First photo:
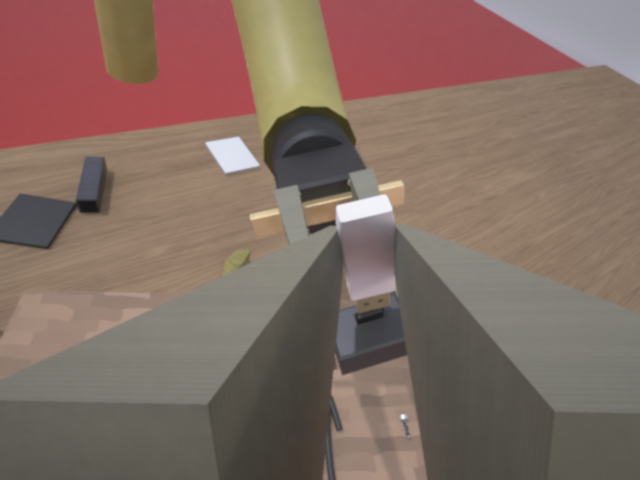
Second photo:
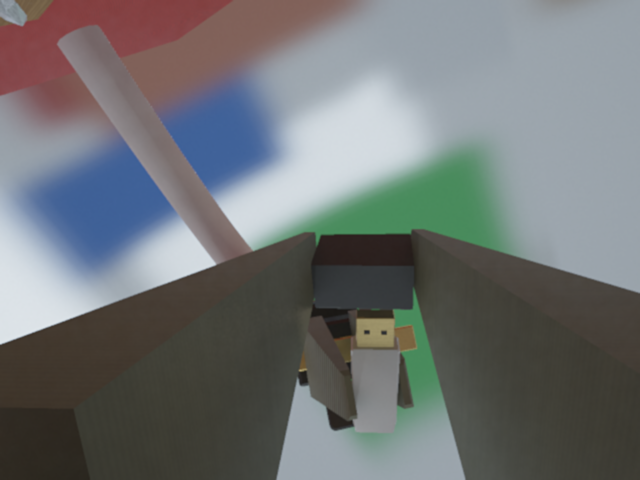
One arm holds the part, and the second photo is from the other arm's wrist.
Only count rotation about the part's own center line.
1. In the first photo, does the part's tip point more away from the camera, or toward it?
away
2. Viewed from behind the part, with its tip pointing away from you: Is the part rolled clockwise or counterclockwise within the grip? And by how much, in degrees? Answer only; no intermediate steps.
counterclockwise, 13°
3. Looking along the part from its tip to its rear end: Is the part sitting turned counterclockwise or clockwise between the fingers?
clockwise
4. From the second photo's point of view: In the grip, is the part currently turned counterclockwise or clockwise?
clockwise
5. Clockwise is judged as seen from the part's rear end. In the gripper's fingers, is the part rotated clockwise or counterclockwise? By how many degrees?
counterclockwise, 13°
